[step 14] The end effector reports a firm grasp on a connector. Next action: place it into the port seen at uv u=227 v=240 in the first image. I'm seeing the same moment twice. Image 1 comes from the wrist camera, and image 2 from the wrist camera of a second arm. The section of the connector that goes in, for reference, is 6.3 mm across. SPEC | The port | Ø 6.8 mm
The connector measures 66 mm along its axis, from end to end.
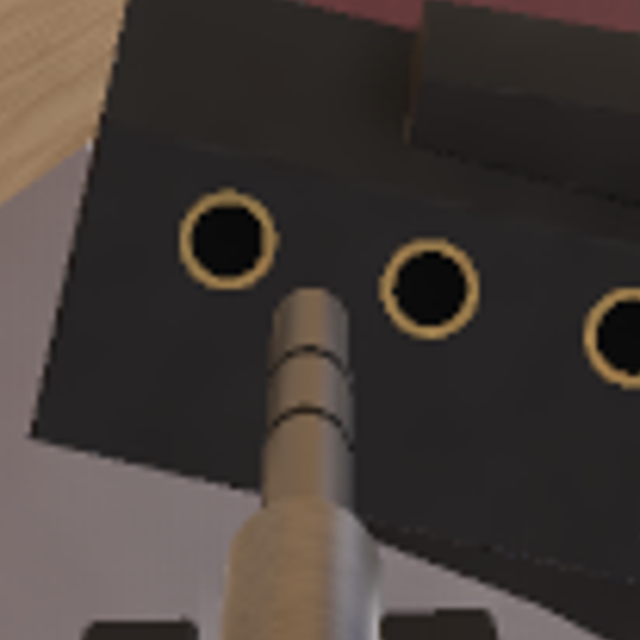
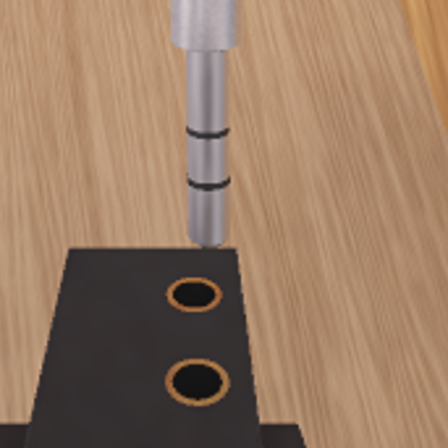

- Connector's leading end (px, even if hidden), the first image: [311, 320]
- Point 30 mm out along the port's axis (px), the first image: [212, 455]
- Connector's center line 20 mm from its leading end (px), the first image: [306, 479]
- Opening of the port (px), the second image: [194, 294]
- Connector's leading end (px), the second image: [209, 239]
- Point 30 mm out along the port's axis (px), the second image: [194, 108]
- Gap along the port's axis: 13.1 mm
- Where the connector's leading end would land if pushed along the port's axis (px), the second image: [208, 324]
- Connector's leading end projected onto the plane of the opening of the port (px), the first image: [310, 236]
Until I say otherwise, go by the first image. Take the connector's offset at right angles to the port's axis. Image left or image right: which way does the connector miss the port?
Image right
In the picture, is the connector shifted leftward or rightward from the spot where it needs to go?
It's shifted rightward.
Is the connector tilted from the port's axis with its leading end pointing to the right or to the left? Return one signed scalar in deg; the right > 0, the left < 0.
1
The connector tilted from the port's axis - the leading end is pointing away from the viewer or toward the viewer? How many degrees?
0°
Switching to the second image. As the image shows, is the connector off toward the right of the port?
Yes
